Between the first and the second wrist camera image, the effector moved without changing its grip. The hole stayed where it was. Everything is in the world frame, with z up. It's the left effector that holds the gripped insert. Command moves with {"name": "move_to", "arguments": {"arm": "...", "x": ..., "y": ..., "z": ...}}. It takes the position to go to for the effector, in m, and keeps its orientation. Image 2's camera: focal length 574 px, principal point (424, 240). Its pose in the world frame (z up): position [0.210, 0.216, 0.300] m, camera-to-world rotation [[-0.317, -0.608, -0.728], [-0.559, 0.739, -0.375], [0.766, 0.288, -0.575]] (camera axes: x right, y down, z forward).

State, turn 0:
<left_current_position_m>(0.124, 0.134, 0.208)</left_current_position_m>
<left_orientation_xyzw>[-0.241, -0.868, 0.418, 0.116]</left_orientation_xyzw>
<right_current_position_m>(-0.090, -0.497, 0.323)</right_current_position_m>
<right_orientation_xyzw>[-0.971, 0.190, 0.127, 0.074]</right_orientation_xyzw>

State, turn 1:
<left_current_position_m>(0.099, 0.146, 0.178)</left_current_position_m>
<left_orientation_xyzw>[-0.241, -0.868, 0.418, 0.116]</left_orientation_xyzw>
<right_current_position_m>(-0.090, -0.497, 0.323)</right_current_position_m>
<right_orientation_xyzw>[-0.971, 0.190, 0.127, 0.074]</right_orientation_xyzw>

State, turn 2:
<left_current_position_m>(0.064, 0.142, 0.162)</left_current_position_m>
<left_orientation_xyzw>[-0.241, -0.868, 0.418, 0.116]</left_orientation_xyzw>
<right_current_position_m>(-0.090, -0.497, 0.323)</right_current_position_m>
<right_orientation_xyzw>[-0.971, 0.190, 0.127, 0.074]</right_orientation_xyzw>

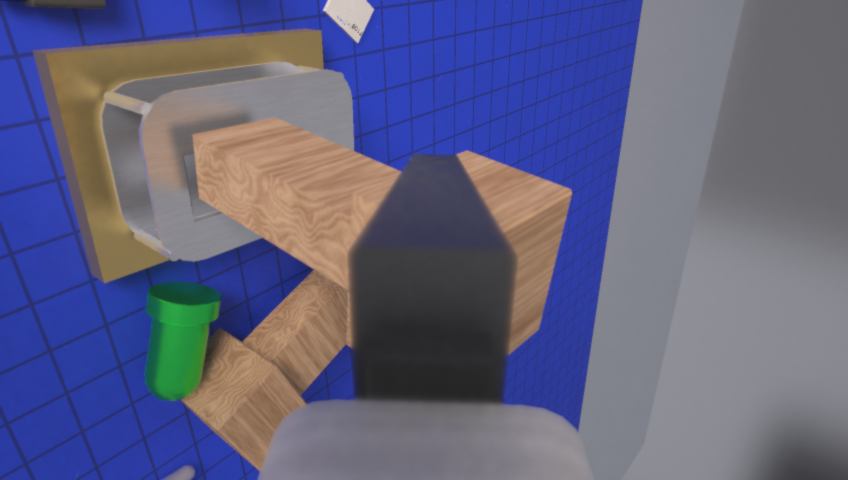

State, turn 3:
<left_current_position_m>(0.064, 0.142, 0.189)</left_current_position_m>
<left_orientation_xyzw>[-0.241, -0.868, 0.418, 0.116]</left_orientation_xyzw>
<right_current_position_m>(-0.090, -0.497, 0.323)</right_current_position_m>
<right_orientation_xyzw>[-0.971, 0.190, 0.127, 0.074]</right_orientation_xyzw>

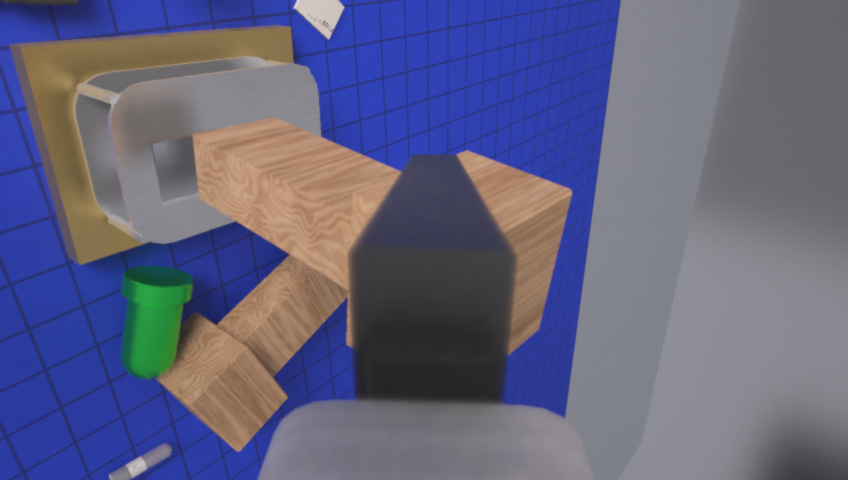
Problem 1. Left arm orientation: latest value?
[-0.241, -0.868, 0.418, 0.116]

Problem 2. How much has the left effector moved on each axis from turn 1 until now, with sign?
(-0.035, -0.004, 0.011)

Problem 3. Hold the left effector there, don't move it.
{"name": "move_to", "arguments": {"arm": "left", "x": 0.064, "y": 0.142, "z": 0.189}}
